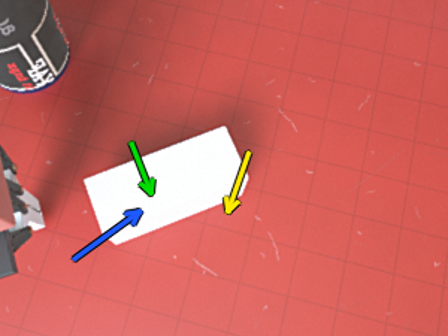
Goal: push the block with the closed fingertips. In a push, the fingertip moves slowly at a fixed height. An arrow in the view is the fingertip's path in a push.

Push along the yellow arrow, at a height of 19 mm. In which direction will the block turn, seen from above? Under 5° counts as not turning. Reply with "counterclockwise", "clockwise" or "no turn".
clockwise
